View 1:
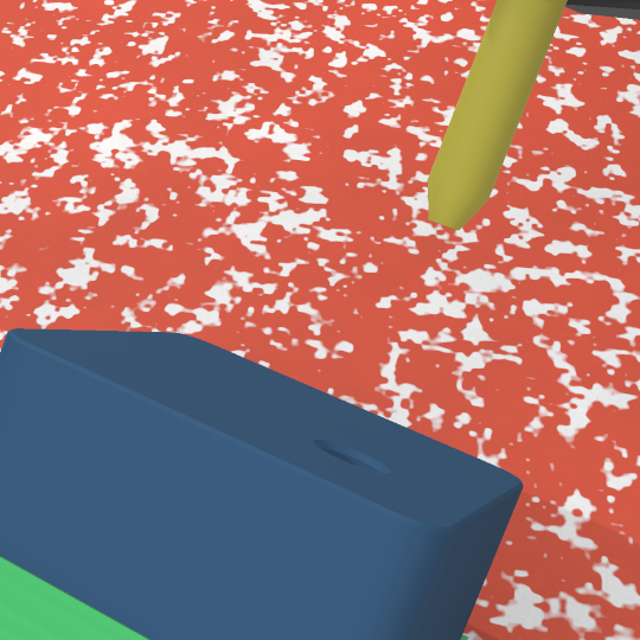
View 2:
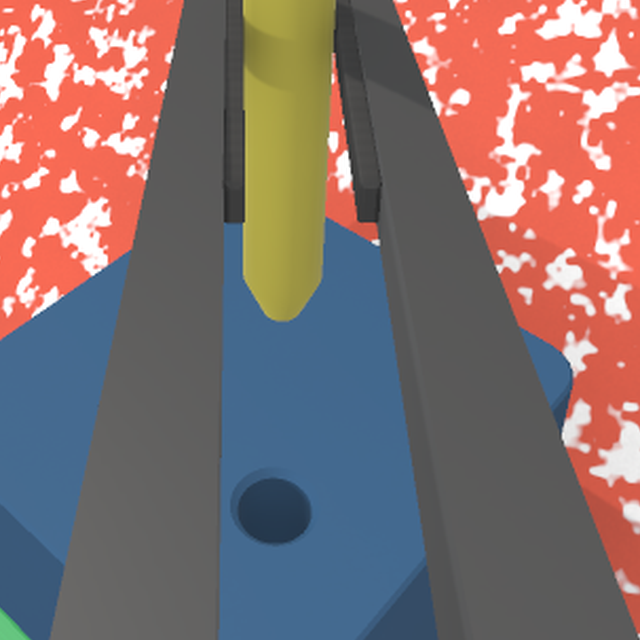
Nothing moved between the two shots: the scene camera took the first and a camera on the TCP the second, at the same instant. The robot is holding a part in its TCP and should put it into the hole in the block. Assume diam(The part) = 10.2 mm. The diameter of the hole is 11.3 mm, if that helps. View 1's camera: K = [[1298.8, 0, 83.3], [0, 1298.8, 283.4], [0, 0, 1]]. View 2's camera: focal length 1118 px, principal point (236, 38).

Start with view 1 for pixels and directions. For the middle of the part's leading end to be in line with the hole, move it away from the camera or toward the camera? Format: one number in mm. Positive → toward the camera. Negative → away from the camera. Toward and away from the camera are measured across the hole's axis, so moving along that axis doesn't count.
0.2

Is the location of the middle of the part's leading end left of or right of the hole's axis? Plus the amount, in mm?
right, 0.2 mm
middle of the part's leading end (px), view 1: (443, 225)
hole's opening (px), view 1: (351, 456)
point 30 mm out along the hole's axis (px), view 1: (416, 289)
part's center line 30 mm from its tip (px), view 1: (512, 51)
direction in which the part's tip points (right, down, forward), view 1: [-0.33, 0.93, 0.12]
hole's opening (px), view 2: (274, 505)
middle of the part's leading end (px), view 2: (281, 306)
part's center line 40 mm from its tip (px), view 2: (288, 51)
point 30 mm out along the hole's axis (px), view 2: (278, 367)
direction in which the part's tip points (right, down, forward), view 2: [0.00, 0.85, 0.53]
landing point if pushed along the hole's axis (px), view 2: (276, 505)
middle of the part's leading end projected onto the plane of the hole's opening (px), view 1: (353, 456)
